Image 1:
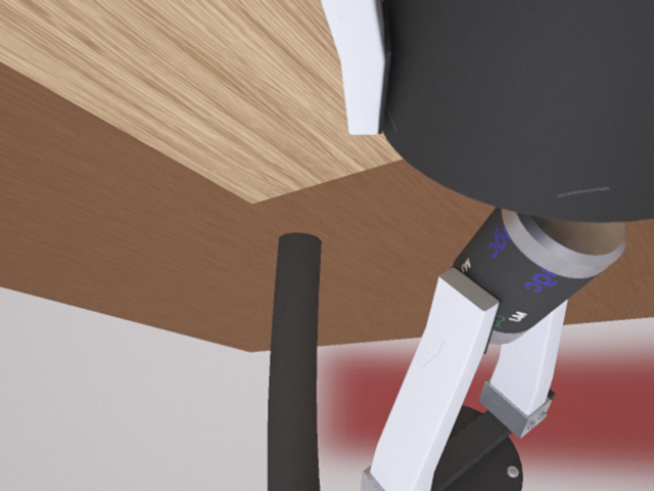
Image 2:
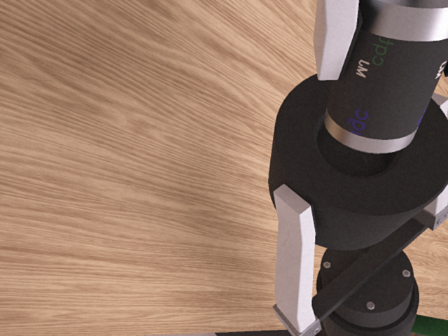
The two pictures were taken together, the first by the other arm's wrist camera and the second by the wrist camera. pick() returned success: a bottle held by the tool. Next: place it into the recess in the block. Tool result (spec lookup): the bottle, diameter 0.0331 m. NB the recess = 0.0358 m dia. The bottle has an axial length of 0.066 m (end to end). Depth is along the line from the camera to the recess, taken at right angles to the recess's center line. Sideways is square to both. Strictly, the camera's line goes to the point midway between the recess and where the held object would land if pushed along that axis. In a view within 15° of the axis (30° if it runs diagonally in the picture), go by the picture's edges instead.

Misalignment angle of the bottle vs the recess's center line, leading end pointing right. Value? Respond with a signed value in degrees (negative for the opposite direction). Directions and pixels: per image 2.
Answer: 9
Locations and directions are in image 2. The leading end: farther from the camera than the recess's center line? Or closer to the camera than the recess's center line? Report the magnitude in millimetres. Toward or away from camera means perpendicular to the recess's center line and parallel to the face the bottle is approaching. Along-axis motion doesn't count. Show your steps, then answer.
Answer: Image 2: leading end at (366, 128), recess at (357, 139)
Image 1: leading end at (574, 209), recess at (561, 124)
Let g be the gap along the axis, d the offset away from image 2's camera, and s the offset to the right in image 2
s ≈ 1.1 mm
In image 2 it looks 5.2 mm out along the axis: 0.56 g + 0.83 d = 5.2
In image 1 it looks 20.7 mm out along the axis: 0.9 g + 0.02 d + 0.44 s = 20.7
Solving: g = 22.7 mm, d = -9.0 mm
So: closer, 9.0 mm
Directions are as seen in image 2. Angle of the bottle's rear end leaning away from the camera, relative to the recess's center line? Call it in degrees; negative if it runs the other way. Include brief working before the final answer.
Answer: Leading end at (366, 128)
30 mm back along its center line: (389, 57)
If it were straight, that would be at (394, 78)
The difference has a component of 21.9 px farther from the camera
At about 2.39 px/mm, that's 21.9 / 2.39 = 9.2 mm
Its rear end leans asin(9.2 / 30) = 18° that way, so its leading end points closer to the camera
So: 18
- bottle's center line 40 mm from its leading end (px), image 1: (502, 282)
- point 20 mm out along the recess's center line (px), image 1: (541, 191)
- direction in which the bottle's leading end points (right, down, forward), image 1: [0.21, -0.55, -0.81]
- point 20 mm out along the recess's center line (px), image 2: (370, 114)
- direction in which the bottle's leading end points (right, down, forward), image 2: [0.02, 0.72, 0.70]
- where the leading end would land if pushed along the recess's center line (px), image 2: (351, 155)
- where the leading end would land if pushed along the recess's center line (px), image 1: (601, 133)
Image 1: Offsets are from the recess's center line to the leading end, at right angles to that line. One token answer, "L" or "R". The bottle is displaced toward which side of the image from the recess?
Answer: R
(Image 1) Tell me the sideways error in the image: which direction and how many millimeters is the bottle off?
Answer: Right, 9.2 mm
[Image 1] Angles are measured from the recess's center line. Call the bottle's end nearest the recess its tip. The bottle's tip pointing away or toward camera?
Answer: toward
